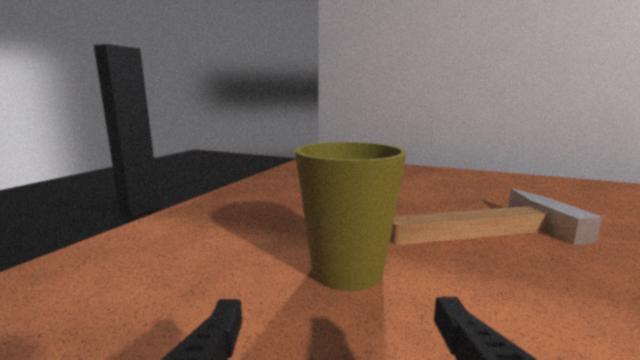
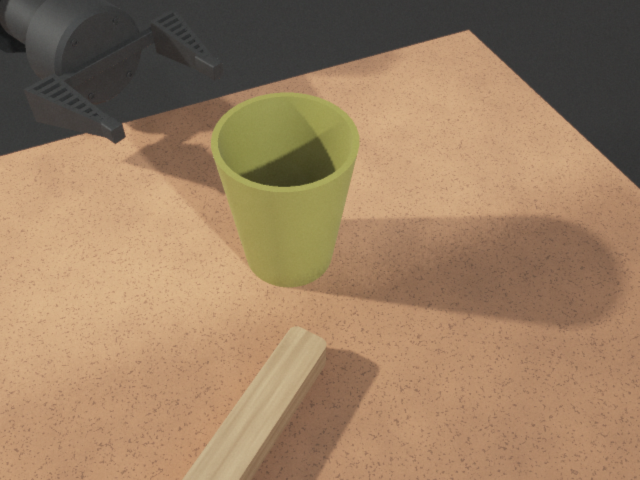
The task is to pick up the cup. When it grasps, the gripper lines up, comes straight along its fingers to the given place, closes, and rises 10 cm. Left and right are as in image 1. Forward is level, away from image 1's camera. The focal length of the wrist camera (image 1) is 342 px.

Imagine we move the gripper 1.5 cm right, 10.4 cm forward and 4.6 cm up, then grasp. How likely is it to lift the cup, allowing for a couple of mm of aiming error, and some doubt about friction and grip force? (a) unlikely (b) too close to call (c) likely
b
